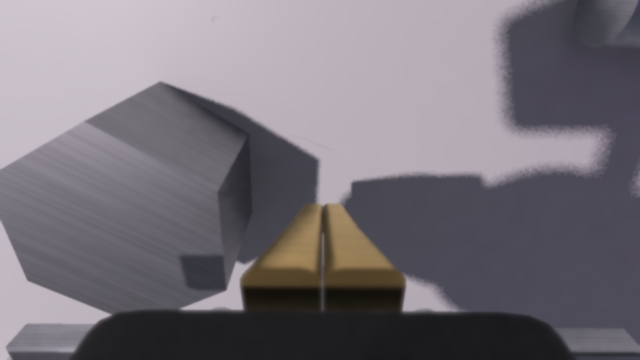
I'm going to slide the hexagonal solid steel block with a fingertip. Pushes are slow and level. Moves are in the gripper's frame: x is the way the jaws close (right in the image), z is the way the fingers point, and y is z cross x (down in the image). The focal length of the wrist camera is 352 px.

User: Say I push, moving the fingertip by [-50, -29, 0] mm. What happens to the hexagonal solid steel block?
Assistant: It slides, and turns counterclockwise by about 40° (seen from above).

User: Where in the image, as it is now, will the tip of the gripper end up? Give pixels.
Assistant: [141, 130]

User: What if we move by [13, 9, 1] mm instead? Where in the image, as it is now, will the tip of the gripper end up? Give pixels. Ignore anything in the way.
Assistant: [361, 240]

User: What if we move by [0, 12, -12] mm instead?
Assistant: [322, 275]

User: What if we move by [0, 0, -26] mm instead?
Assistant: [322, 277]
